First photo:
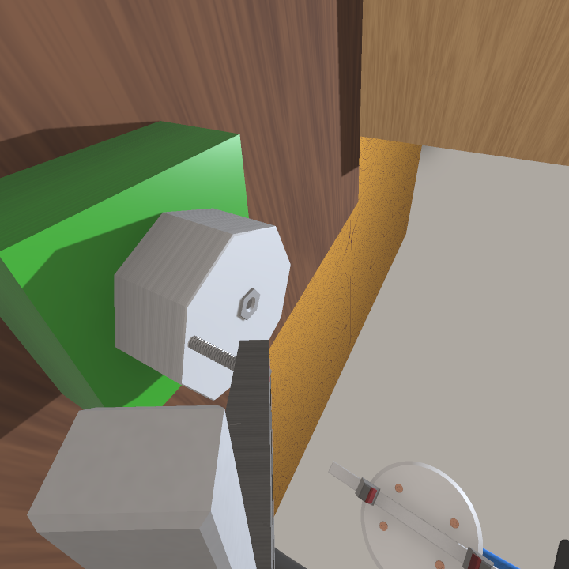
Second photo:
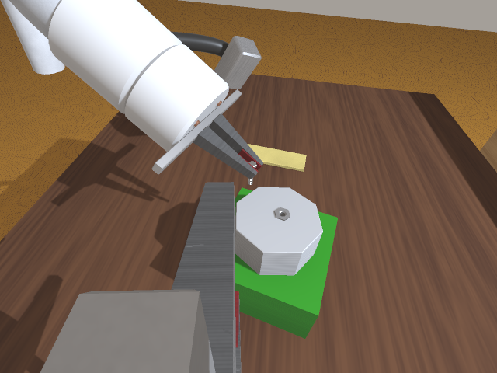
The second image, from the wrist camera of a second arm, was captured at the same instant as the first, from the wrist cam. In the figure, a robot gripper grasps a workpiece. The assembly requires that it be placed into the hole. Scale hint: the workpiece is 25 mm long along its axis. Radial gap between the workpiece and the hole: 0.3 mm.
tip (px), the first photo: (191, 341)
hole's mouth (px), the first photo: (250, 304)
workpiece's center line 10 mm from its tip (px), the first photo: (220, 356)
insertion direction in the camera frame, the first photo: [-0.86, -0.31, 0.40]
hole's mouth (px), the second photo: (282, 213)
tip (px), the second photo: (250, 183)
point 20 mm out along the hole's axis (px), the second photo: (286, 196)
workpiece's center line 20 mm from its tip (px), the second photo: (252, 167)
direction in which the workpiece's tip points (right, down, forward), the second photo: [-0.06, 0.63, 0.78]
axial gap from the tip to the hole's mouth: 5 mm
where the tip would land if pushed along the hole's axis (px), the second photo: (250, 187)
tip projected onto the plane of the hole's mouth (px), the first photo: (178, 335)
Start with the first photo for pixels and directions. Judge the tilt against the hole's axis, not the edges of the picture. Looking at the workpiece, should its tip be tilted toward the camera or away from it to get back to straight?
away
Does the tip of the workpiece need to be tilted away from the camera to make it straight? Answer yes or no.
yes
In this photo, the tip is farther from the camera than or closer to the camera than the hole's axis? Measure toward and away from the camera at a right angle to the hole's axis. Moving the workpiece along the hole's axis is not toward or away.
closer
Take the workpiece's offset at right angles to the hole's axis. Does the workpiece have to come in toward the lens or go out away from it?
out
